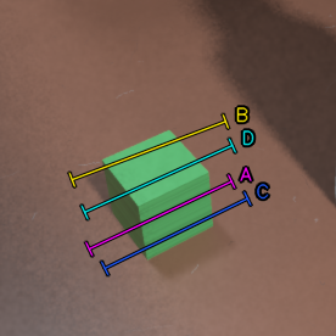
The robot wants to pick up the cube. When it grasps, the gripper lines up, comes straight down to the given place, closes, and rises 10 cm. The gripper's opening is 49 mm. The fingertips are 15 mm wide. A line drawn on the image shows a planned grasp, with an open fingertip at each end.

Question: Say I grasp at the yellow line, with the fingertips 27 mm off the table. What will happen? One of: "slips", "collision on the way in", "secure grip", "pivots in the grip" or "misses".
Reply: misses
